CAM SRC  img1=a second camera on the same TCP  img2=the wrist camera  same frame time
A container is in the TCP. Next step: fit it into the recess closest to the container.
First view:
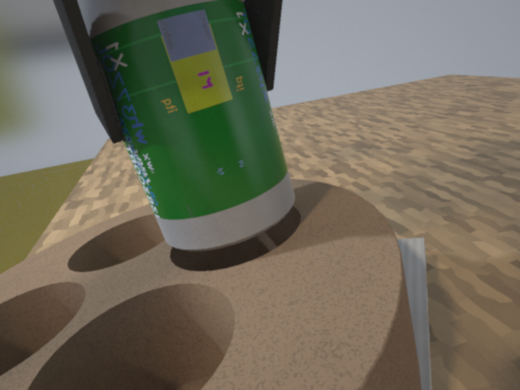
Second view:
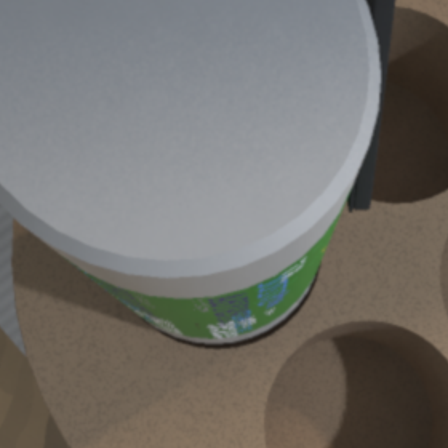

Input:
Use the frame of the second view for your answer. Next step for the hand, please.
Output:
It's lined up and straight, so push it straight in.
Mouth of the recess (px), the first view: (235, 231)
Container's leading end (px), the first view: (231, 216)
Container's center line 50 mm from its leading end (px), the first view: (193, 107)
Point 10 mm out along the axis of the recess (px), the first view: (228, 212)
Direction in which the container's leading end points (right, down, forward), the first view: [0.27, 0.90, 0.34]
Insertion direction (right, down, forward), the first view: [0.27, 0.90, 0.33]
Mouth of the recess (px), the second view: (217, 244)
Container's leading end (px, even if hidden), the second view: (214, 237)
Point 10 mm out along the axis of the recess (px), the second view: (215, 235)
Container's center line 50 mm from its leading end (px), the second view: (198, 178)
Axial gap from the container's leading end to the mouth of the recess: 7.6 mm
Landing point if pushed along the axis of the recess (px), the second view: (216, 243)
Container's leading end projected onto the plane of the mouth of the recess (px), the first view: (235, 231)
